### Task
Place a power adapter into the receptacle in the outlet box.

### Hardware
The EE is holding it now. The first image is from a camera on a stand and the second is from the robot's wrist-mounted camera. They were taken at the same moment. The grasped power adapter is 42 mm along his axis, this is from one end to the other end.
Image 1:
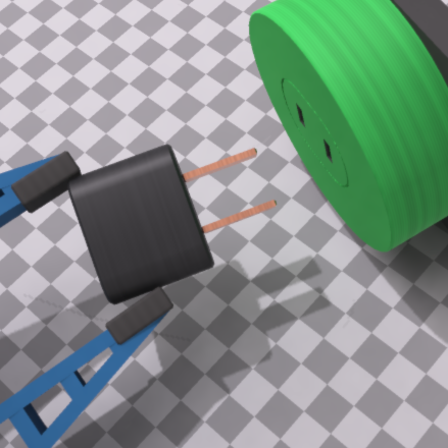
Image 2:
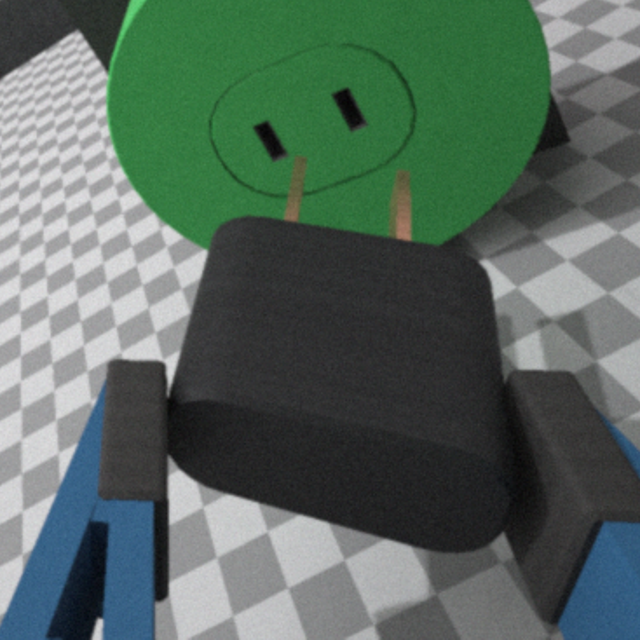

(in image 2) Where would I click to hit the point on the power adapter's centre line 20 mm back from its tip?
[339, 292]
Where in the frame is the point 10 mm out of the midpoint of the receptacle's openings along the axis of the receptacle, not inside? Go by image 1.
[277, 153]
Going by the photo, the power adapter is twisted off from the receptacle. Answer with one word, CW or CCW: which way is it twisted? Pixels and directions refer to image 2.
CW
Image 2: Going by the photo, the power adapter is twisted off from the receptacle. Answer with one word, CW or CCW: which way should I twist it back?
CCW
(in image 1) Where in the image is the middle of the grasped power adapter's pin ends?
[266, 177]
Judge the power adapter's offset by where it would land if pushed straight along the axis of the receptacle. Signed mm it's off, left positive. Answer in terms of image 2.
-4 mm
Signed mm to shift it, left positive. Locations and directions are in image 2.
4 mm
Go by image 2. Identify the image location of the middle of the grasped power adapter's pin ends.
[348, 179]
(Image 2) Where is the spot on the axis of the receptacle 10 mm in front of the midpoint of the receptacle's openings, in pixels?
[315, 163]
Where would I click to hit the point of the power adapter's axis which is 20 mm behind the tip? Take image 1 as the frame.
[184, 207]
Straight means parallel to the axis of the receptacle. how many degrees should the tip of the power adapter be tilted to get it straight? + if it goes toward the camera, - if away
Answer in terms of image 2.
-2°
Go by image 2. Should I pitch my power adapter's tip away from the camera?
Yes.
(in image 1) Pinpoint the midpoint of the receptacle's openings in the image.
[314, 133]
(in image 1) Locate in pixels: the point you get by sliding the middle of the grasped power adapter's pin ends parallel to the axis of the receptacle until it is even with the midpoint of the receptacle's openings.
[322, 145]
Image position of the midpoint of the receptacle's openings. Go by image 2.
[309, 126]
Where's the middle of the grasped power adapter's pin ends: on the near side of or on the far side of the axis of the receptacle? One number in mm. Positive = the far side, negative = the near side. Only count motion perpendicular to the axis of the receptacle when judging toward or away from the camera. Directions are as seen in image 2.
0
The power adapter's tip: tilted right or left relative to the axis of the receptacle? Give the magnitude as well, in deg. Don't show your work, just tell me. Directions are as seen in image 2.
10° right
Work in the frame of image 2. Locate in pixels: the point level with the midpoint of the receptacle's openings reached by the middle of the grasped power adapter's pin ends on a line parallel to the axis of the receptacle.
[335, 120]
